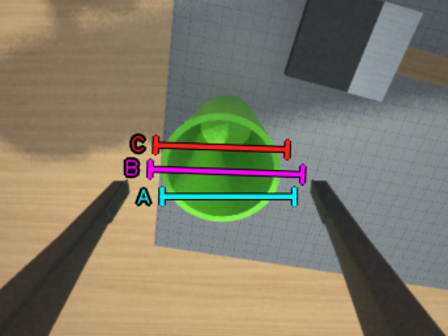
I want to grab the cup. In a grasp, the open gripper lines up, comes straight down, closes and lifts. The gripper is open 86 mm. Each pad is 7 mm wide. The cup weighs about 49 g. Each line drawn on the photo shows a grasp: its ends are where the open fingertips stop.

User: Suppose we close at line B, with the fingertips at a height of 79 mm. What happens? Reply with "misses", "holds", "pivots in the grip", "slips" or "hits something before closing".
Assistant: holds
